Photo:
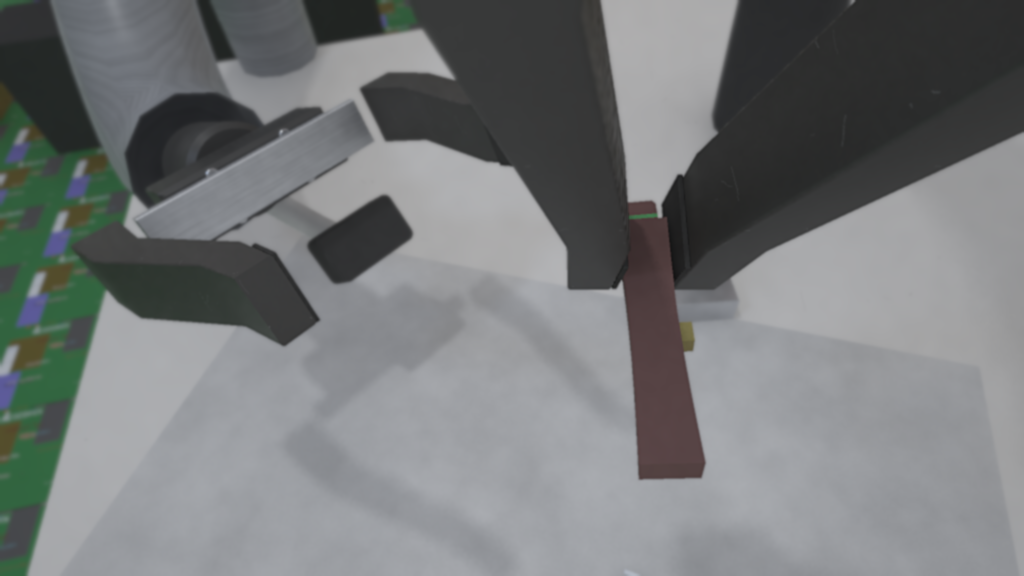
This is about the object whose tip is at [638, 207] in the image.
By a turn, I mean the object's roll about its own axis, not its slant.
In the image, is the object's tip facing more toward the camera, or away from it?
away

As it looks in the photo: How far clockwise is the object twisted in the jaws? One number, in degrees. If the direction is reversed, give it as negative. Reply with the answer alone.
-8.9
